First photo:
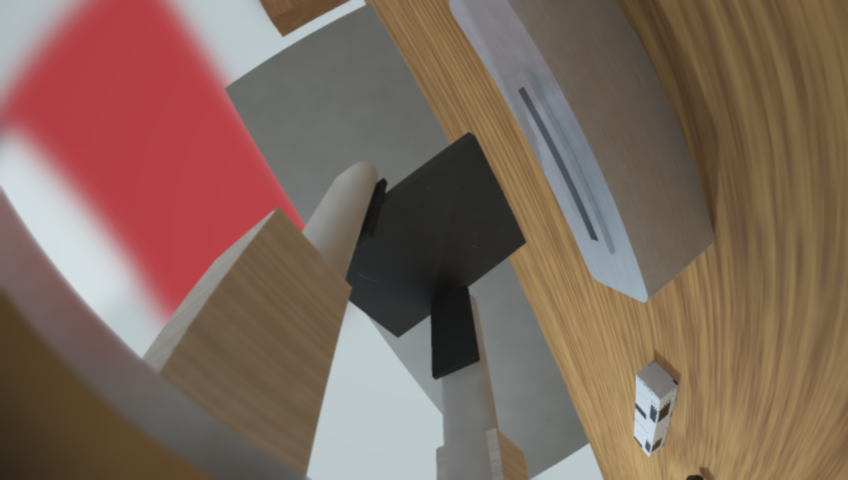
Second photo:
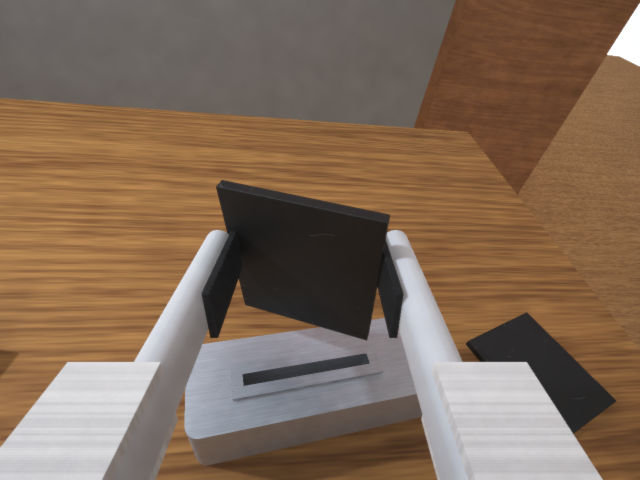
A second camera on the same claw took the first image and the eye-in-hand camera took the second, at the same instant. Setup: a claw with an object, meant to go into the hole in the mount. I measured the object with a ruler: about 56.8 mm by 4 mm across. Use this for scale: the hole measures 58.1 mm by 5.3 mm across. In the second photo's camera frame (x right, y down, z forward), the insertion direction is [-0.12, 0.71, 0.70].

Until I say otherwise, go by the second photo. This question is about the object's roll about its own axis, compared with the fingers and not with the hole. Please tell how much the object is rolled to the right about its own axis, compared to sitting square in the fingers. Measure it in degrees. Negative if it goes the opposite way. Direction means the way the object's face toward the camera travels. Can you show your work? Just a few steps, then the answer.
Across its leading end, its midline runs from (247, 301) to (368, 336)
Square in the fingers, that would run from (240, 318) to (369, 318)
So it's rolled about 19° to the left
So: -19

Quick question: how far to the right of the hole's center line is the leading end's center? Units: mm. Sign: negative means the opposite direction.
-5.7

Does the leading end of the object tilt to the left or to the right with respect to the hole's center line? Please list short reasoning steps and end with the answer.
Leading end at (305, 318)
50 mm back along its center line: (300, 236)
If it were straight, that would be at (318, 238)
The difference has a component of 17.8 px to the left
At about 2.9 px/mm, that's 17.8 / 2.9 = 6.1 mm
Its tail end leans asin(6.1 / 50) = 7° that way, so its leading end points to the right
So: Right

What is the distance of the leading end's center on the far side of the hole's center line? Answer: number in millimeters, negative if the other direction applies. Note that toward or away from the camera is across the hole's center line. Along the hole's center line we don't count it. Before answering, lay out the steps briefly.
The second photo: leading end at (305, 318), hole at (308, 368)
The first photo: leading end at (502, 193), hole at (561, 166)
Let g be the gap along the axis, d the offset away from the second photo's camera, and s the offset to the right in the second photo
s ≈ -5.7 mm
In the second photo it looks 20.0 mm out along the axis: 0.44 g + 0.9 d + 0.03 s = 20.0
In the first photo it looks 23.3 mm out along the axis: 0.9 g + 0.36 d - 0.24 s = 23.3
Solving: g = 19.1 mm, d = 13.1 mm
So: +13.1

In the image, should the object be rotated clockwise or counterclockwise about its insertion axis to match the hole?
counterclockwise
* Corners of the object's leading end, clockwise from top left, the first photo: (469, 131), (475, 135), (526, 242), (521, 237)
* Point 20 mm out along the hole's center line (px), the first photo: (513, 195)
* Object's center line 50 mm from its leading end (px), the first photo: (390, 277)
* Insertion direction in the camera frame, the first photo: [0.86, -0.51, 0.02]
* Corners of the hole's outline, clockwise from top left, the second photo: (242, 374), (366, 353), (370, 363), (243, 386)
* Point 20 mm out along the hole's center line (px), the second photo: (313, 346)
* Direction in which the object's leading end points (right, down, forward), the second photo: [0.00, 0.72, 0.70]
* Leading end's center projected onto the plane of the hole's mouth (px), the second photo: (301, 340)
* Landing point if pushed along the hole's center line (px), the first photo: (544, 168)

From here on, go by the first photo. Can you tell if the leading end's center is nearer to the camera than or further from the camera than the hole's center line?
Further

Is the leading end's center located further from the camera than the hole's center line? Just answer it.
Yes
